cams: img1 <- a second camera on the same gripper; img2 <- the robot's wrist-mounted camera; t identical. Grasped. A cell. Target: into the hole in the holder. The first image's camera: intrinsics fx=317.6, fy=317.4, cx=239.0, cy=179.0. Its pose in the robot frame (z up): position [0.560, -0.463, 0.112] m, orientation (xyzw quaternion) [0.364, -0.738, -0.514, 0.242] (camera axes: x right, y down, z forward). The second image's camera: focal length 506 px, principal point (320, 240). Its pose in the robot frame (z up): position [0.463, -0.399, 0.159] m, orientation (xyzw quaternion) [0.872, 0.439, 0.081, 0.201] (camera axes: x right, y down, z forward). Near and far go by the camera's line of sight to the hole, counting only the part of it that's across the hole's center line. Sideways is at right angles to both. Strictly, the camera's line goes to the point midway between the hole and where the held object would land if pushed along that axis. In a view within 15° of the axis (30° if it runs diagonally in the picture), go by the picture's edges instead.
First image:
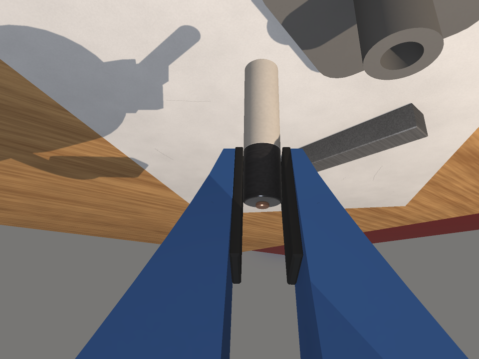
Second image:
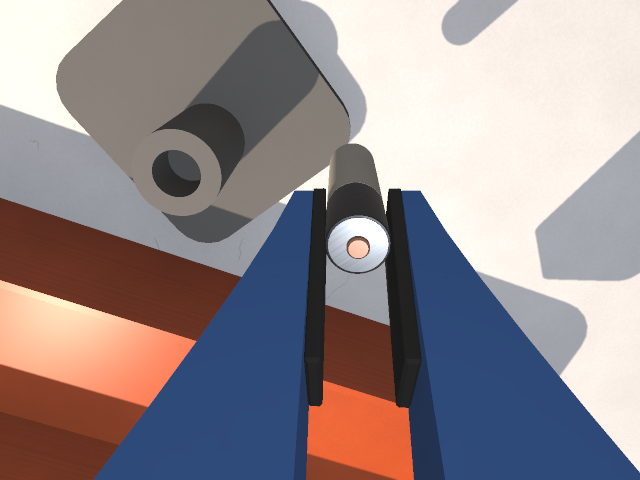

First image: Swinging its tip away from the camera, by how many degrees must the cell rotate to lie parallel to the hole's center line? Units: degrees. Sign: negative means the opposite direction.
0

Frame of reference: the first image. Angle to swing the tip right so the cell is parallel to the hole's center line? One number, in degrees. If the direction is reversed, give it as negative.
0
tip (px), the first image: (261, 69)
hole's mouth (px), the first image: (401, 56)
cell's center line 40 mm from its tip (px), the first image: (262, 188)
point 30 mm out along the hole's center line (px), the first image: (419, 144)
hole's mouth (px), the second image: (176, 174)
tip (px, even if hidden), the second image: (351, 164)
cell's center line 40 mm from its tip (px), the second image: (357, 235)
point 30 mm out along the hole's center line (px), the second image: (130, 221)
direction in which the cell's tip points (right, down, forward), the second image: [0.03, -0.42, 0.91]
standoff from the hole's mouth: 2 mm
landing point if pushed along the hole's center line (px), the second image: (351, 162)
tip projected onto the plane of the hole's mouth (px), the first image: (261, 64)
